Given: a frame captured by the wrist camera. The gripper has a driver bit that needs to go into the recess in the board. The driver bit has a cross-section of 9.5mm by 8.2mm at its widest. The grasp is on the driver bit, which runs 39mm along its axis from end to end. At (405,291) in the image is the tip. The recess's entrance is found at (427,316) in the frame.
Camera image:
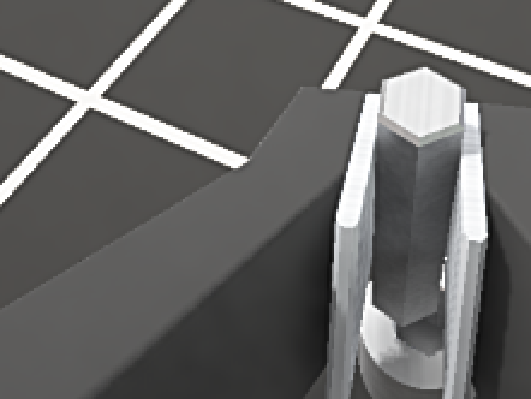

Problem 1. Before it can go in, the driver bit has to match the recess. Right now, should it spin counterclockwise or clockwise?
counterclockwise
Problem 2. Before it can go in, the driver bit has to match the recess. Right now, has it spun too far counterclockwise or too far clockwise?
clockwise
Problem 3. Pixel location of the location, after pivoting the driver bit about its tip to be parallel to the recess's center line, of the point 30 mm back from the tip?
(417,153)
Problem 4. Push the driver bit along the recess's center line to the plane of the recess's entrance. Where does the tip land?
(403,312)
